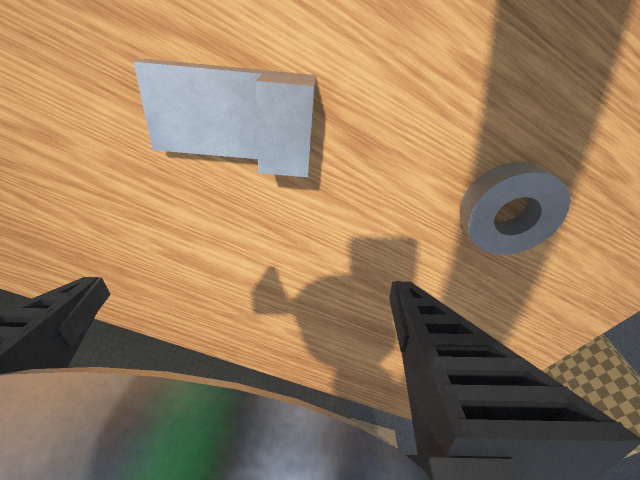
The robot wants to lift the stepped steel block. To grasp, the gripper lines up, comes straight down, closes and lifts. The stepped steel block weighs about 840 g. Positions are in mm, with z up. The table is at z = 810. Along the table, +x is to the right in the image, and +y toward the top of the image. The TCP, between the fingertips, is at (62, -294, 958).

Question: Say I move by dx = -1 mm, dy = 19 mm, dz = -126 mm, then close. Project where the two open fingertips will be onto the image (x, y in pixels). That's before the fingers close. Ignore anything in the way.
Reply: (210, 114) and (359, 115)

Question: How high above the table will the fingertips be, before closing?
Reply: 22 mm

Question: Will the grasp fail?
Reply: No

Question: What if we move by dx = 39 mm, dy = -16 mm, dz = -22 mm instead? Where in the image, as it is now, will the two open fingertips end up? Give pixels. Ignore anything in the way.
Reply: (251, 278) and (477, 281)

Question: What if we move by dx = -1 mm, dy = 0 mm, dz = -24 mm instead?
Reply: (138, 241) and (376, 244)

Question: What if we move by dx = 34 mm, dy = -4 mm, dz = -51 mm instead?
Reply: (247, 212) and (447, 215)

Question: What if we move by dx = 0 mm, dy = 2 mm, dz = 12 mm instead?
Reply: (79, 311) and (398, 316)

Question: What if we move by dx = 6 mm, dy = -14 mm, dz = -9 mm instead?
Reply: (153, 297) and (399, 301)

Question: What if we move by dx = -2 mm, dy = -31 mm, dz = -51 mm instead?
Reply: (183, 261) and (362, 263)

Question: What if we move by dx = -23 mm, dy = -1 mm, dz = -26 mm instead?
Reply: (85, 238) and (317, 241)
